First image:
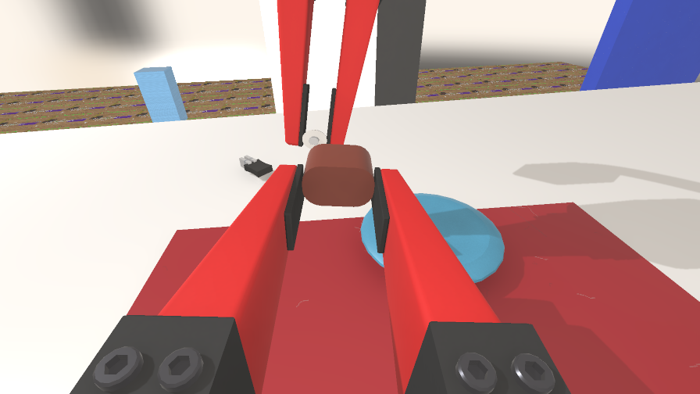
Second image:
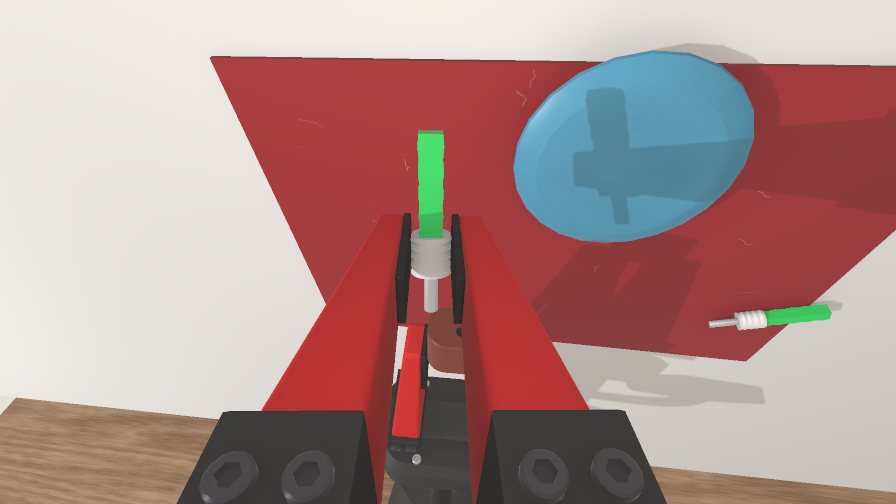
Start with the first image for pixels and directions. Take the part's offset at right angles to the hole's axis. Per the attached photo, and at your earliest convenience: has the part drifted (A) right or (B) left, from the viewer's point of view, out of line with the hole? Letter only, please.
B
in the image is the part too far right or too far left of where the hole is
too far left
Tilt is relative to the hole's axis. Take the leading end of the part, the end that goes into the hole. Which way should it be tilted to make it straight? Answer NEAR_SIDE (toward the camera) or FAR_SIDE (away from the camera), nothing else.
FAR_SIDE
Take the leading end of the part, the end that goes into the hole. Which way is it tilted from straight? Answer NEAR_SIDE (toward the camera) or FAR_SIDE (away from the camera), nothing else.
NEAR_SIDE
